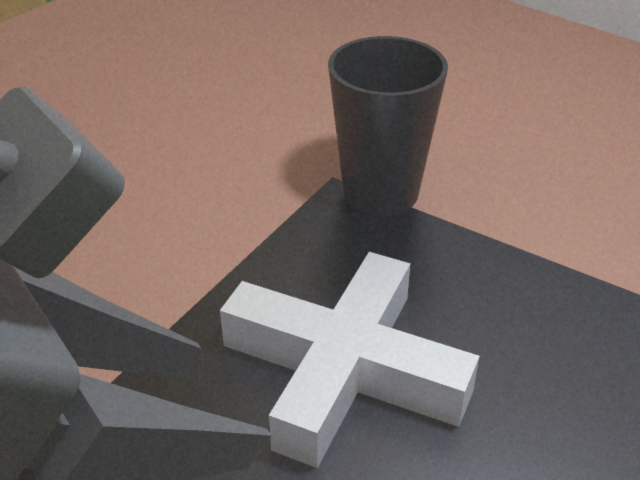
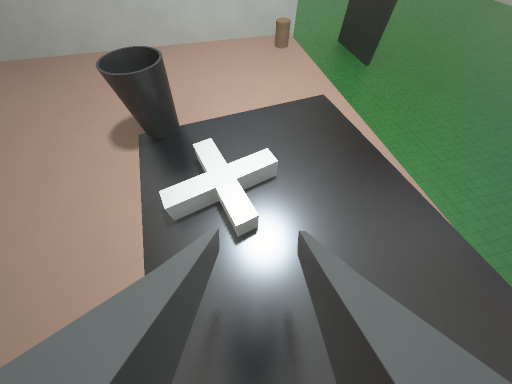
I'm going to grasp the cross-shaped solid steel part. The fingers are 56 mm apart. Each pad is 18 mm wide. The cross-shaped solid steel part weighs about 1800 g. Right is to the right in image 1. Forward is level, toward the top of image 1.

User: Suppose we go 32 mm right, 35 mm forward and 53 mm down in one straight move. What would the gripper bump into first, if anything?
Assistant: Nothing
